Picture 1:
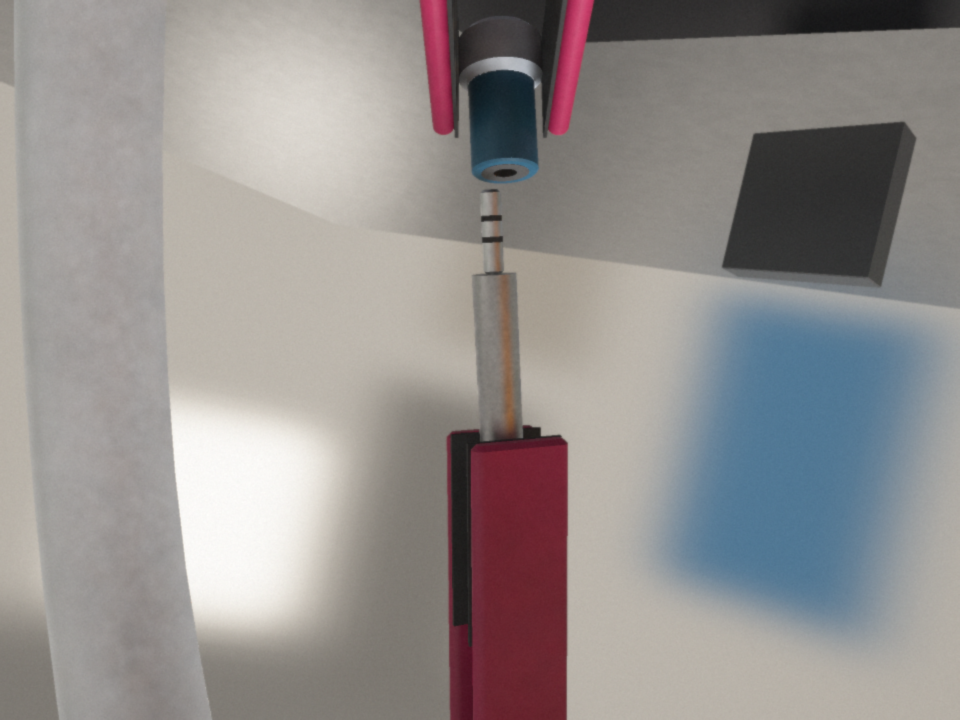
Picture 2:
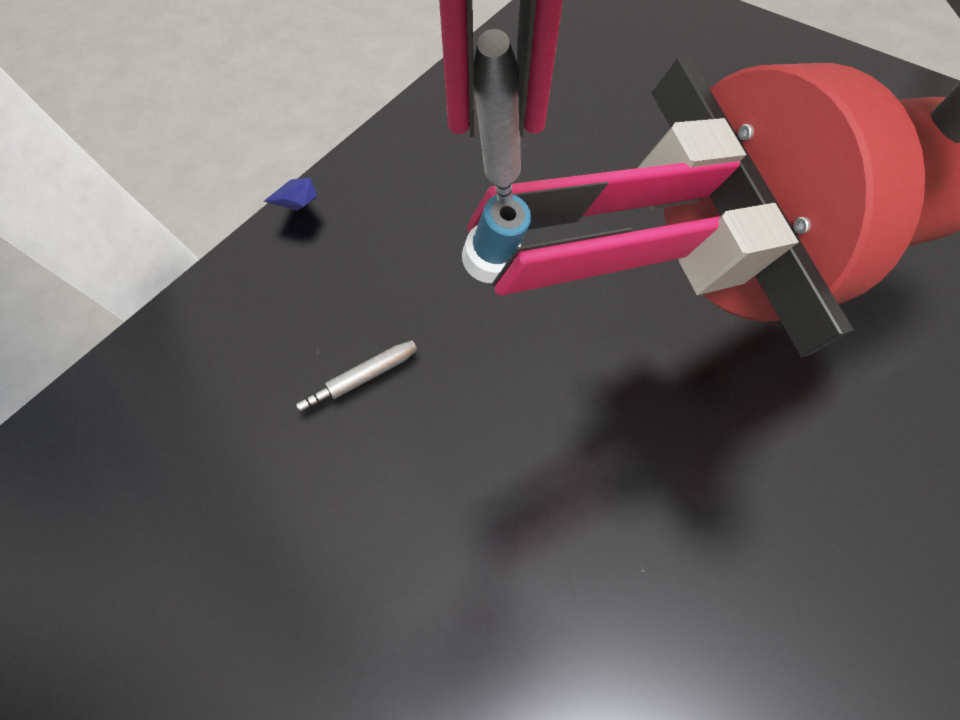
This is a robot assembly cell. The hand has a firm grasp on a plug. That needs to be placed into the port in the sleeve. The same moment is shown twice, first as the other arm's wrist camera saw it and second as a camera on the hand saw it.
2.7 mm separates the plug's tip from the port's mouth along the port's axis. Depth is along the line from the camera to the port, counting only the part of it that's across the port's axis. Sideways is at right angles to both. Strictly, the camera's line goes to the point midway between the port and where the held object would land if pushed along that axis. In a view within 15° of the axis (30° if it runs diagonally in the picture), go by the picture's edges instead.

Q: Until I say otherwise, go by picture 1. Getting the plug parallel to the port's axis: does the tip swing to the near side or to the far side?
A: far side

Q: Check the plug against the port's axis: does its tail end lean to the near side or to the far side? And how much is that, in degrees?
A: far side, 15.6 degrees

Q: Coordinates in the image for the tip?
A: (490, 189)

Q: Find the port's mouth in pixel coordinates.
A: (505, 172)

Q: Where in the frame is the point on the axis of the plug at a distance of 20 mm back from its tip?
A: (495, 309)

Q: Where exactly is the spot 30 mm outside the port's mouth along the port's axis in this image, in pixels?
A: (513, 351)

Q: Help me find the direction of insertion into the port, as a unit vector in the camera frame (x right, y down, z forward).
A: [-0.04, -0.99, 0.09]

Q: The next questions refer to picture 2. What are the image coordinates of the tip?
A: (504, 198)

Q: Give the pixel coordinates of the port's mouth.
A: (507, 213)

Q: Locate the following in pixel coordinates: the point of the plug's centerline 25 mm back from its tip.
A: (500, 140)

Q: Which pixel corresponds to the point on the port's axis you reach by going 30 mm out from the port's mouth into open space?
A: (542, 132)

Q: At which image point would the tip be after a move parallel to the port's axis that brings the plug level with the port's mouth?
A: (502, 204)

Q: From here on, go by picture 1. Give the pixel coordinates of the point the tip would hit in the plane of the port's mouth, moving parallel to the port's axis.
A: (489, 174)
